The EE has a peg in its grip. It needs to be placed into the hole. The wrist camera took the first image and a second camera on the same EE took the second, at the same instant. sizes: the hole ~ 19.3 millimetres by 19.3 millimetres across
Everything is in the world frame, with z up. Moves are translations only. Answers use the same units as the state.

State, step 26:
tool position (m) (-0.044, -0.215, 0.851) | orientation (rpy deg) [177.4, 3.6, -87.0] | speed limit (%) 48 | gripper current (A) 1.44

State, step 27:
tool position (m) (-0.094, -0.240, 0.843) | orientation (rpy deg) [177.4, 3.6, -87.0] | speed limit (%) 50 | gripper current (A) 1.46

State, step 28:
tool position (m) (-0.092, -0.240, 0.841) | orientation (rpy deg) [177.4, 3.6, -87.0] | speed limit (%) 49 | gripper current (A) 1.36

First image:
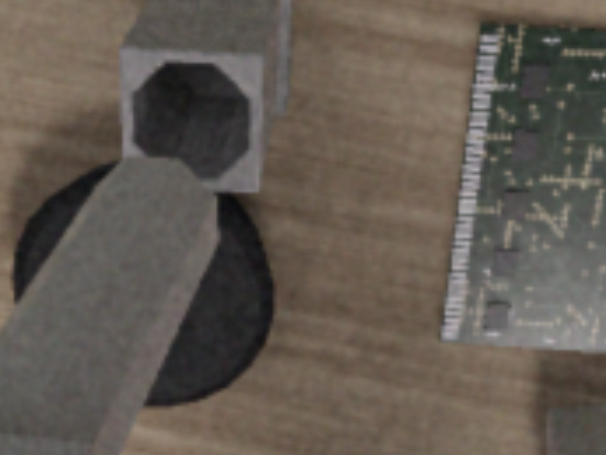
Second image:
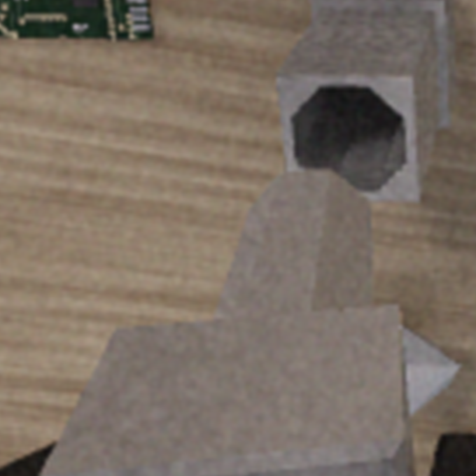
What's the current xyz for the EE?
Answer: (-0.092, -0.240, 0.841)

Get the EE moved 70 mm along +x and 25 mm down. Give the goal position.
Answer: (-0.022, -0.240, 0.816)
